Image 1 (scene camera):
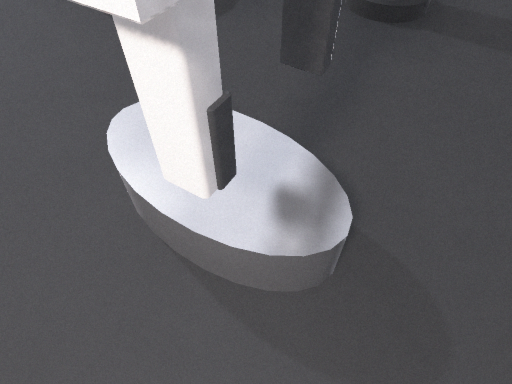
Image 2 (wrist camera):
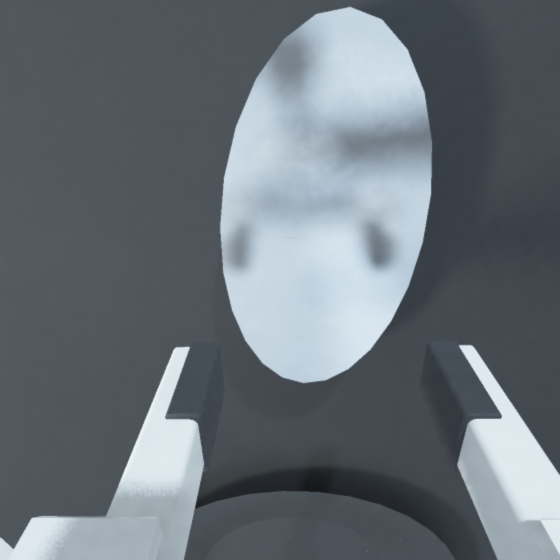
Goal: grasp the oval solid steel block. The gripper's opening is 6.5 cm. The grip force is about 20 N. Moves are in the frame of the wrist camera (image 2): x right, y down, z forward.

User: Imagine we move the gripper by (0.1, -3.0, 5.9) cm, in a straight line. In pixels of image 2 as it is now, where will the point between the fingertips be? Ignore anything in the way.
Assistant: (311, 276)

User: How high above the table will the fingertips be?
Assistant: 1.8 cm

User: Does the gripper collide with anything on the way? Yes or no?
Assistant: Yes
